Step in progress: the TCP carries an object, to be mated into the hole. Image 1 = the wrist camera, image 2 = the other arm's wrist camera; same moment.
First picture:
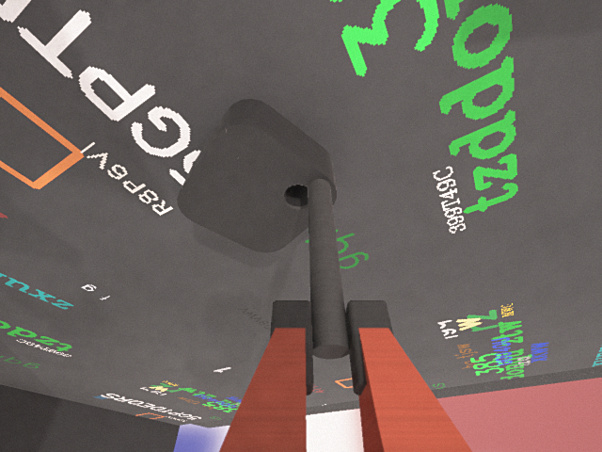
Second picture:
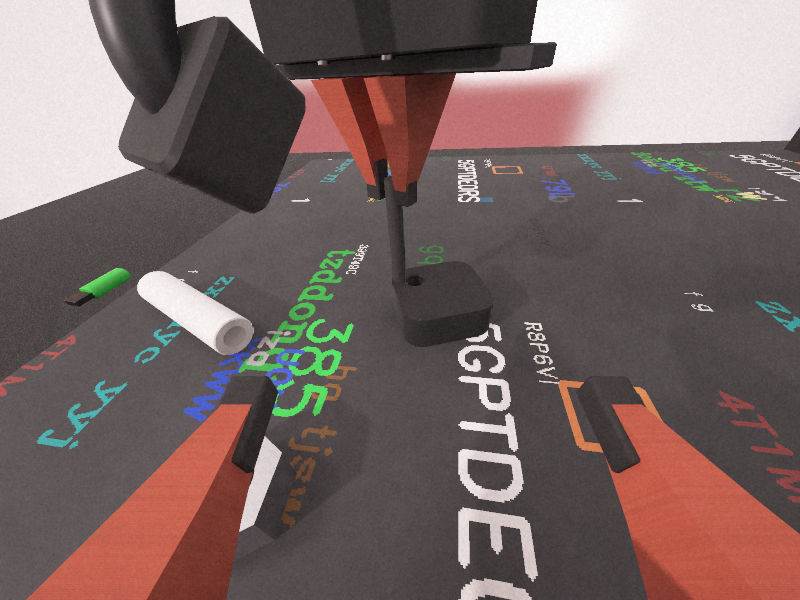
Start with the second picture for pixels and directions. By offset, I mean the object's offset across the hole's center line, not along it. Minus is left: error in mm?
-10.1 mm
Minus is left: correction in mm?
10.1 mm
